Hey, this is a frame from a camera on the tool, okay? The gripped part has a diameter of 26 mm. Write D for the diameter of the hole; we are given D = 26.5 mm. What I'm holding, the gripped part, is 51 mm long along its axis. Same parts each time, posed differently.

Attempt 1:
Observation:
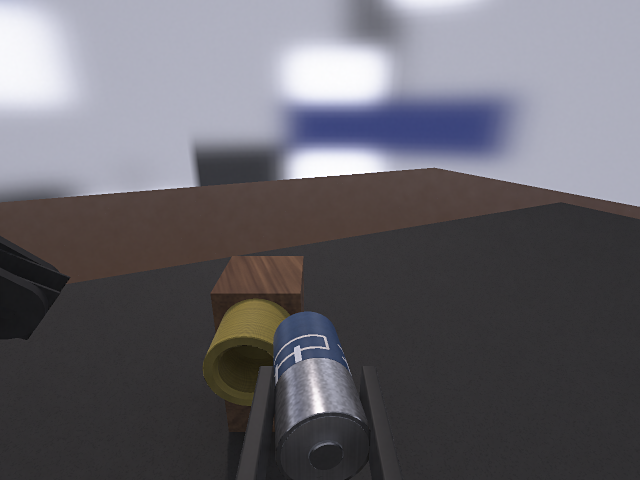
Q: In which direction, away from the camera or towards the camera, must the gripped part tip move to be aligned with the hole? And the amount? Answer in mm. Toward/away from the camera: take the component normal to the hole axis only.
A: 23.7 mm away
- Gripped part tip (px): [305, 339]
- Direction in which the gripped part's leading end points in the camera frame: [-0.13, -0.29, 0.95]

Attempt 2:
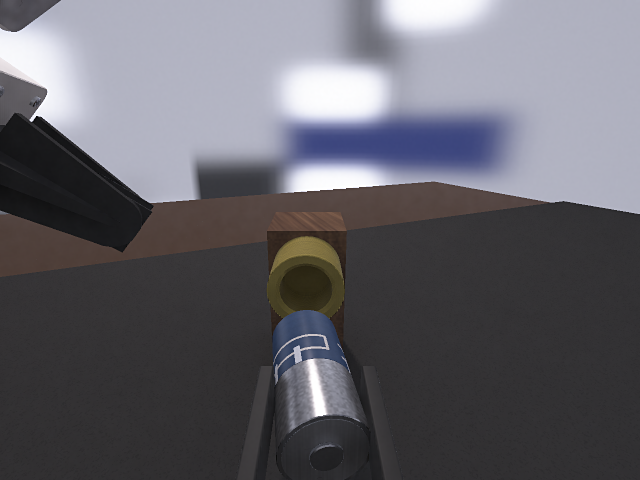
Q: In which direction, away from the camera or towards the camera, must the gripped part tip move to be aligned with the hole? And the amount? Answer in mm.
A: 4.5 mm towards
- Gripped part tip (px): [304, 337]
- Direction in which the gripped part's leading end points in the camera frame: [-0.14, -0.32, 0.94]

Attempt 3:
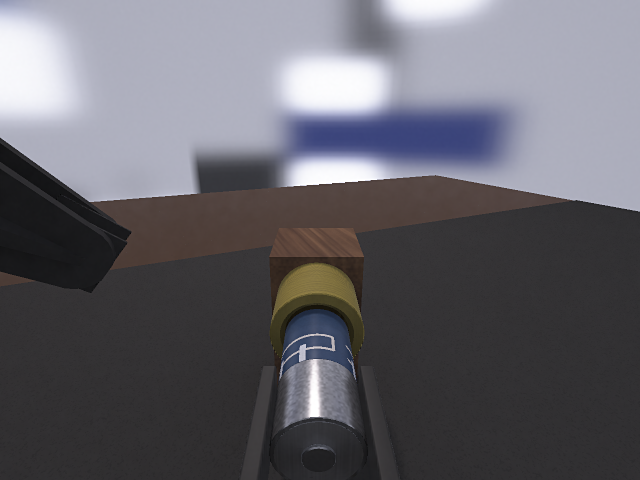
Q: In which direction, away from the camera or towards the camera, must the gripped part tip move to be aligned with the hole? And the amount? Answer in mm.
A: 0.0 mm
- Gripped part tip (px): [316, 336]
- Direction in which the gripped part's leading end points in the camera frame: [0.00, -0.33, 0.94]
